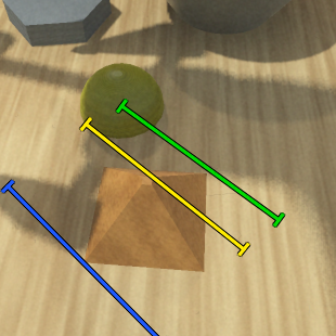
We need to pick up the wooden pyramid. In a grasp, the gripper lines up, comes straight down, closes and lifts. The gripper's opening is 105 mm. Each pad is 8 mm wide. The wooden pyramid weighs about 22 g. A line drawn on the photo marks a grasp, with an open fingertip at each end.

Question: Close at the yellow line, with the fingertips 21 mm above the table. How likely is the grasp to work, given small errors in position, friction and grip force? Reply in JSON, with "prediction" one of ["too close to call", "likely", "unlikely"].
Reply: {"prediction": "unlikely"}
